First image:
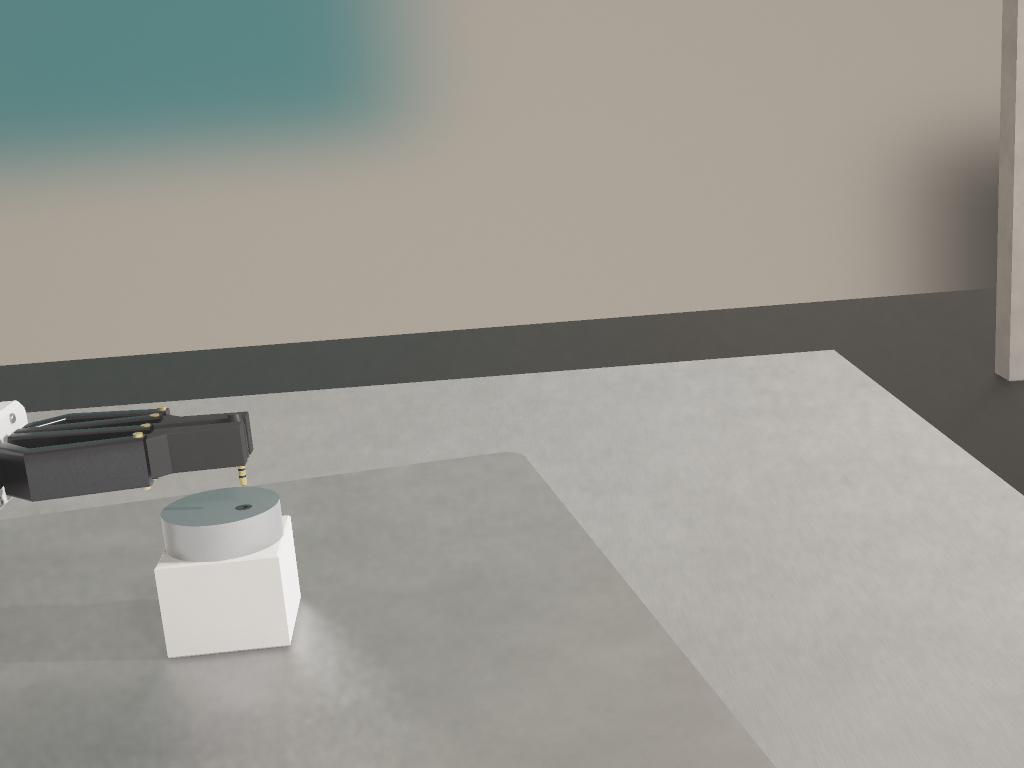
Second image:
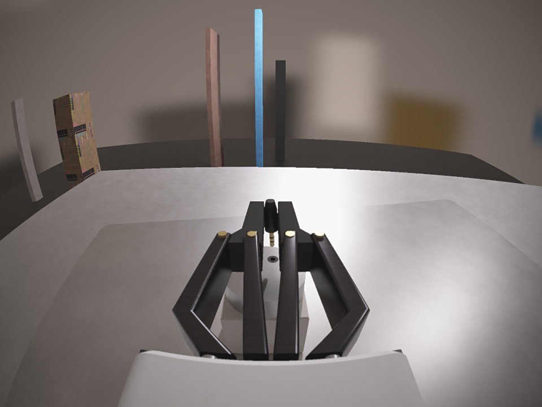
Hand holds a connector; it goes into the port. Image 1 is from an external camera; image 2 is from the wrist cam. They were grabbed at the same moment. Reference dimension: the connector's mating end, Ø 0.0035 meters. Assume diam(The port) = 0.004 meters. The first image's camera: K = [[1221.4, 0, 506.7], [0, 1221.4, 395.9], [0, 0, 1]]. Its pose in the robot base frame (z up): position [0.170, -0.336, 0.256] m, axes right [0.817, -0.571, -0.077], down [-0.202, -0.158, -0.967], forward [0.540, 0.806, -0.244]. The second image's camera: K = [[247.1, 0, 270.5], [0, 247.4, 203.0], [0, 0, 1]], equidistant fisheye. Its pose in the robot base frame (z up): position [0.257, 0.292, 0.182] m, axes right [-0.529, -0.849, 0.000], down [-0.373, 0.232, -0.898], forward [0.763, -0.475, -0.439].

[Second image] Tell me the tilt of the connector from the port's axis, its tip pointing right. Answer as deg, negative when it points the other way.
+2
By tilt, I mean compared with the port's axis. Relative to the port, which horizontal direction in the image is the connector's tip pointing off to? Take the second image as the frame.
Right
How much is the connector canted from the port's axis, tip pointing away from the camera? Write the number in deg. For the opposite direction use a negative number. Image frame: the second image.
+1
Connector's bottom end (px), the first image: (243, 485)
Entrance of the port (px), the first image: (243, 507)
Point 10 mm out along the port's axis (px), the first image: (241, 488)
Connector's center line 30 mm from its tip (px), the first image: (235, 426)
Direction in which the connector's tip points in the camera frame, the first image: [0.09, 0.97, 0.21]
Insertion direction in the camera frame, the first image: [0.08, 0.97, 0.24]
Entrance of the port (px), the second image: (272, 259)
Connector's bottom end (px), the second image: (272, 245)
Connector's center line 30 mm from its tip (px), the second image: (270, 209)
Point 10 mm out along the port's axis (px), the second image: (272, 248)
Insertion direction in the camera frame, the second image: [0.00, 0.90, 0.44]
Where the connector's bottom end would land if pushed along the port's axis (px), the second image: (272, 258)
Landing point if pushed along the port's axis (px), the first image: (246, 506)
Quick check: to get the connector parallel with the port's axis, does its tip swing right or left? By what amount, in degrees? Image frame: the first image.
0°
